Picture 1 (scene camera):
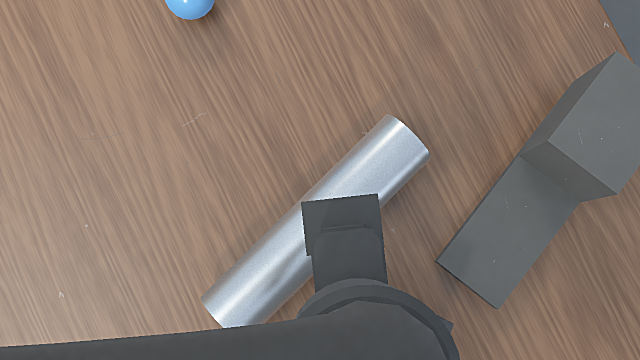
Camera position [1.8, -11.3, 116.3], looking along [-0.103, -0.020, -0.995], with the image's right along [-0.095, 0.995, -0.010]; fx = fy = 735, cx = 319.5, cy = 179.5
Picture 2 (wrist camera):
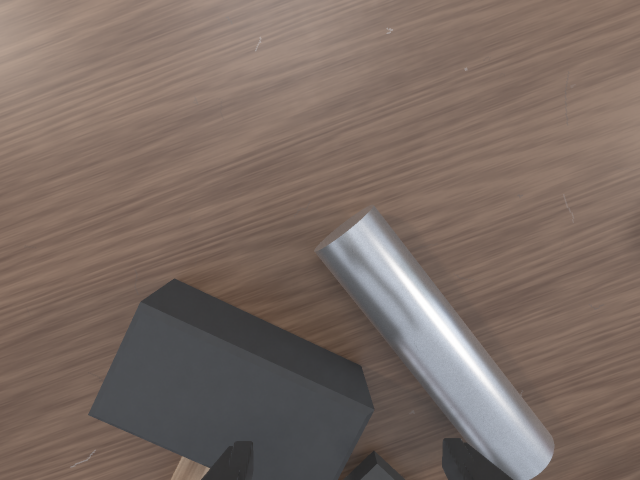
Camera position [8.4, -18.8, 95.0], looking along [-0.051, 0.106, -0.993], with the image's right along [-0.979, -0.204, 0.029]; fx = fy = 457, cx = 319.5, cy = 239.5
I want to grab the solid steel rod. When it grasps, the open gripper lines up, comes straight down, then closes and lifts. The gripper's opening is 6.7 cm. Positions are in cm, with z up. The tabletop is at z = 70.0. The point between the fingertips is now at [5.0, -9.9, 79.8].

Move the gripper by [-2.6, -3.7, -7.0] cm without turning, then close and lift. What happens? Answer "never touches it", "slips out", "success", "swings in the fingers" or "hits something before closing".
slips out

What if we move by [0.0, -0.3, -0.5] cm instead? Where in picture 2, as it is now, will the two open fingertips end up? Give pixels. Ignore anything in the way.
[256, 440] and [439, 437]

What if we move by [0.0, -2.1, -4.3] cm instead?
[273, 355] and [424, 354]
